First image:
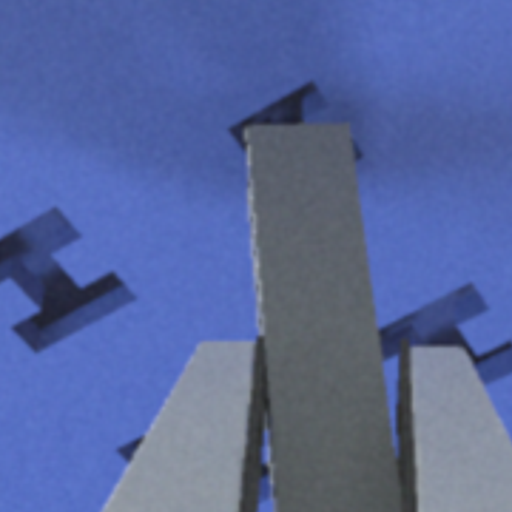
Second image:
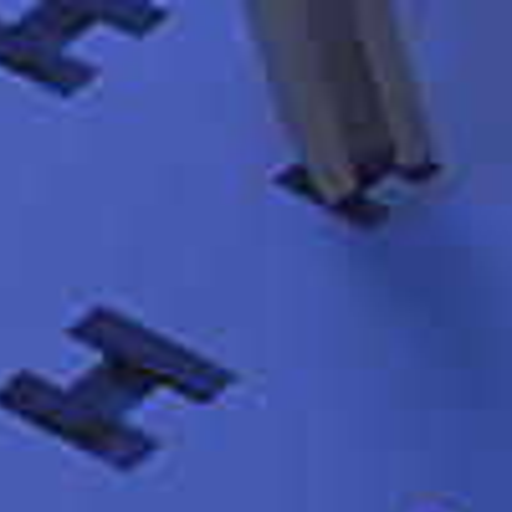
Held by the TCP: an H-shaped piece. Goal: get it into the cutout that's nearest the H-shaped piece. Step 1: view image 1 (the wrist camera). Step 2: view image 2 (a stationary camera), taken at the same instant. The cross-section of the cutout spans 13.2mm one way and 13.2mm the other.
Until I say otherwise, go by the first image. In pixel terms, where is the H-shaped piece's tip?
(297, 161)
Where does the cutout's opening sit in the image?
(296, 142)
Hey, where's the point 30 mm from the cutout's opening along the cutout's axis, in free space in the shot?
(301, 274)
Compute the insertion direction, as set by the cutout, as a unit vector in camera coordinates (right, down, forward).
[-0.06, -0.68, 0.74]
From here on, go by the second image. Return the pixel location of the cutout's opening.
(358, 174)
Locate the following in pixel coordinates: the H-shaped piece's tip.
(358, 138)
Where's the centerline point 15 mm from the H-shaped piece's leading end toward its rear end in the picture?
(328, 42)
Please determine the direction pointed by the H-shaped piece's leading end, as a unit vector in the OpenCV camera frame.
[0.19, 0.49, 0.85]
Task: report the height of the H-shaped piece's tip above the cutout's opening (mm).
4.8
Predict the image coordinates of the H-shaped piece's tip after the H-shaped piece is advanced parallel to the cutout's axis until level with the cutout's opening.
(358, 174)
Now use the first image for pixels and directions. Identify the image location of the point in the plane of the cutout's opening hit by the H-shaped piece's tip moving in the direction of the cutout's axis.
(296, 142)
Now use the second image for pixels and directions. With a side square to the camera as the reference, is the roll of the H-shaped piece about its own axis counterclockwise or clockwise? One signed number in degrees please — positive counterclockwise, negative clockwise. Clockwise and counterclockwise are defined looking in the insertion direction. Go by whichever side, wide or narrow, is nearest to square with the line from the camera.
8
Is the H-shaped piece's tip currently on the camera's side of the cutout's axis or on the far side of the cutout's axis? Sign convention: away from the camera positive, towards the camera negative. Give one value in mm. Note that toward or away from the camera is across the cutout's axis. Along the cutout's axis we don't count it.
0.0
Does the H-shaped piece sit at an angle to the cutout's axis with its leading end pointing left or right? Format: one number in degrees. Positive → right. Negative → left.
12
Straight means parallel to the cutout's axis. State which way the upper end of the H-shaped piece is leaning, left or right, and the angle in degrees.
Left, 12 degrees
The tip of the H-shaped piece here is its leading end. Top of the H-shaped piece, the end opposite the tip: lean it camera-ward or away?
Away
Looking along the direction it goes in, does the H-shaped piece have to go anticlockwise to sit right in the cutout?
Yes
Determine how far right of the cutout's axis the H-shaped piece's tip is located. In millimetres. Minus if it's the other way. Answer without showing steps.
0.0
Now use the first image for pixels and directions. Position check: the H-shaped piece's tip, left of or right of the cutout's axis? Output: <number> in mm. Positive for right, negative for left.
0.0
